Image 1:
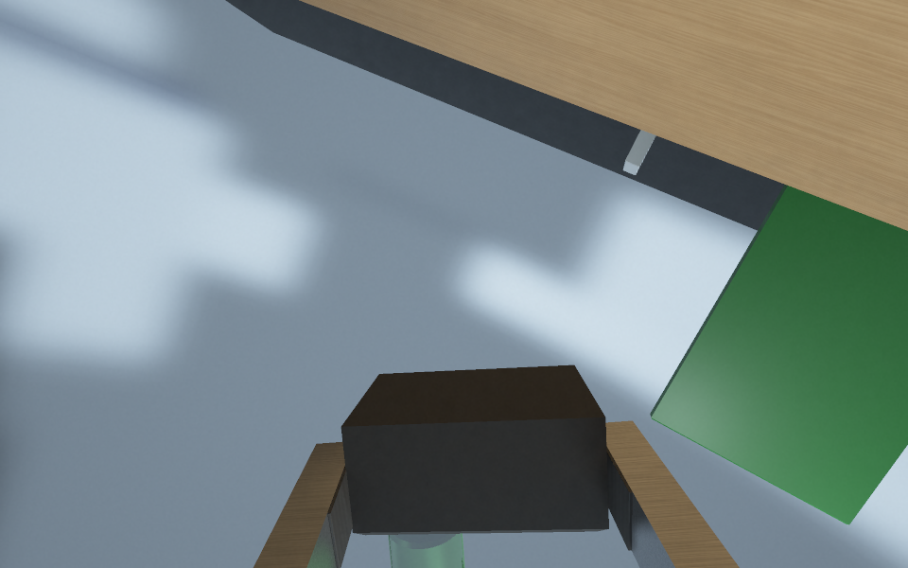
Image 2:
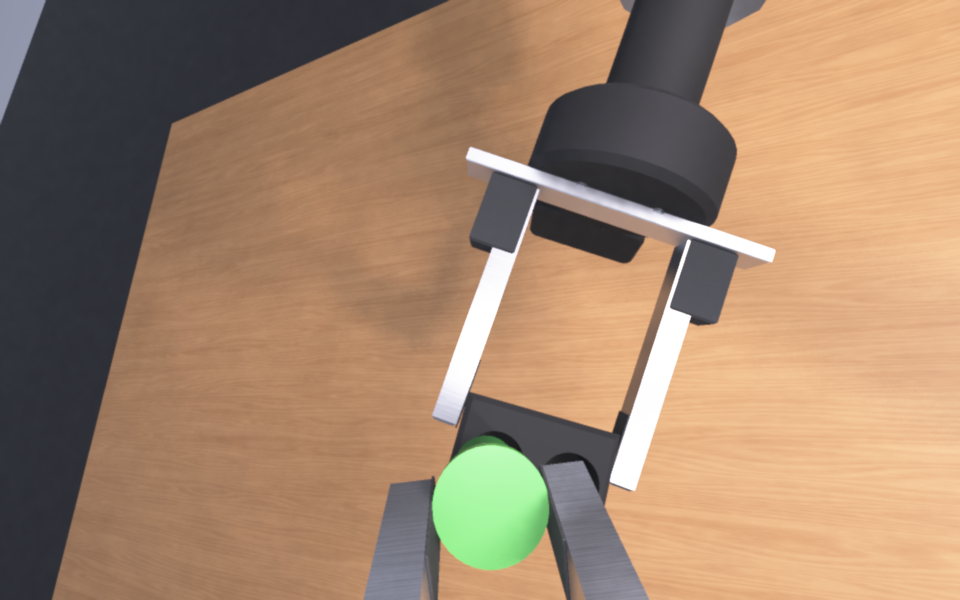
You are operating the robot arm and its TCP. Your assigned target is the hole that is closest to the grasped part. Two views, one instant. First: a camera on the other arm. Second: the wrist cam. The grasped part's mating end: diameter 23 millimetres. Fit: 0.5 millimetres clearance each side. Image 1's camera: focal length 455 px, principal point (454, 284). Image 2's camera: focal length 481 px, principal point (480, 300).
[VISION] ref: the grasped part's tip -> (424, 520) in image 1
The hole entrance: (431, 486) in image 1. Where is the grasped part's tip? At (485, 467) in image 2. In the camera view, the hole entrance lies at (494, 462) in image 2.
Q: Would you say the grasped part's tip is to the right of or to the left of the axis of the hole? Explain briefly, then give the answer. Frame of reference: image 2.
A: Tip at (485, 467), hole at (494, 462)
Gap along the axis ≈ 11.9 mm
Pushed straight in, it lands at (484, 463)
Its miss has a component of 9.2 px to the left
Scale that way ≈ 2.53 px/mm
Offset = 9.2 / 2.53 = 3.6 mm
So: Left
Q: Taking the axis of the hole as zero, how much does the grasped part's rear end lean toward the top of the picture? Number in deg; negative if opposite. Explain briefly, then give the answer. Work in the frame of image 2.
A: Tip at (485, 467)
50 mm back along its center line: (489, 493)
If it were straight, that would be at (488, 494)
The difference has a component of 1.8 px toward the top of the picture
At about 3.93 px/mm, that's 1.8 / 3.93 = 0.5 mm
Its rear end leans asin(0.5 / 50) = 1° that way, so its tip points toward the bottom of the picture
So: 1
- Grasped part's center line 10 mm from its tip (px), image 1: (426, 550)
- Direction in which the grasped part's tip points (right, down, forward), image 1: [-0.07, -0.99, -0.12]
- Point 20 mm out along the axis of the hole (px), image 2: (495, 469)
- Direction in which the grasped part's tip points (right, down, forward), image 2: [-0.01, 0.20, 0.98]
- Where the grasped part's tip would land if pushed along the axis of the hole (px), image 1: (421, 484)
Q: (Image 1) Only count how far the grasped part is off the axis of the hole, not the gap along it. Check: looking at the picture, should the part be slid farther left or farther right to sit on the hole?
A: Farther right
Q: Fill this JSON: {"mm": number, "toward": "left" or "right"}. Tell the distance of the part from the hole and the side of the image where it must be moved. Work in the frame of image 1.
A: {"mm": 3.1, "toward": "right"}
